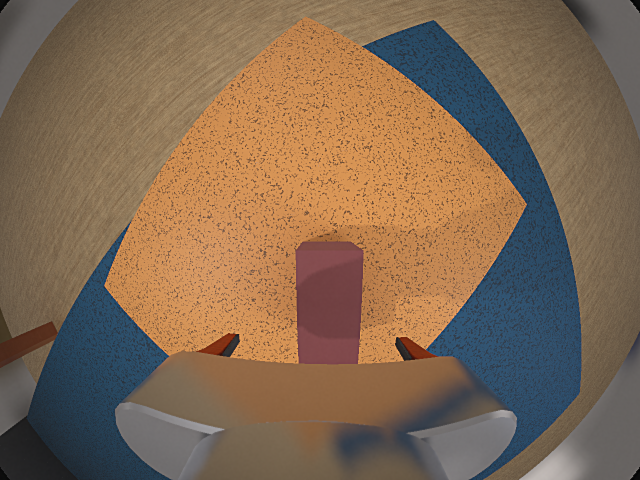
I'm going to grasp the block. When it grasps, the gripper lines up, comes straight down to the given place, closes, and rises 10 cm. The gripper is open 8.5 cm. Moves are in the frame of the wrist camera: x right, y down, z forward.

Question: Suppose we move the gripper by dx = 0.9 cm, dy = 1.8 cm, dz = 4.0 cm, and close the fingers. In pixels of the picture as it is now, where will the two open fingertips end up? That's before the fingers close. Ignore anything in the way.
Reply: (271, 340) and (390, 341)

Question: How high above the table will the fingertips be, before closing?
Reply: 4.2 cm

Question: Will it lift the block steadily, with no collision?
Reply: Yes

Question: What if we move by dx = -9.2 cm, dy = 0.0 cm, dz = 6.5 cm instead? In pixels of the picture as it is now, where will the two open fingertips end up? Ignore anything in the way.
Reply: (168, 299) and (256, 308)

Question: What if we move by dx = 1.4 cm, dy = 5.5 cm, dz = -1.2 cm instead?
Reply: (268, 428) and (412, 424)

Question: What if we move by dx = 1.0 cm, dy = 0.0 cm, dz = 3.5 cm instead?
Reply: (269, 319) and (394, 320)

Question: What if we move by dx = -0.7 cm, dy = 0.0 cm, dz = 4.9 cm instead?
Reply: (250, 312) and (366, 315)

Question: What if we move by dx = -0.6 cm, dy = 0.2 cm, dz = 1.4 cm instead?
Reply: (237, 331) and (378, 335)

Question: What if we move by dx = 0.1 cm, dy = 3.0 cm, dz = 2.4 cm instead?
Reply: (255, 364) and (382, 366)

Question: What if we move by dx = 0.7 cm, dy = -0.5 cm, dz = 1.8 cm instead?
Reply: (259, 320) and (398, 322)
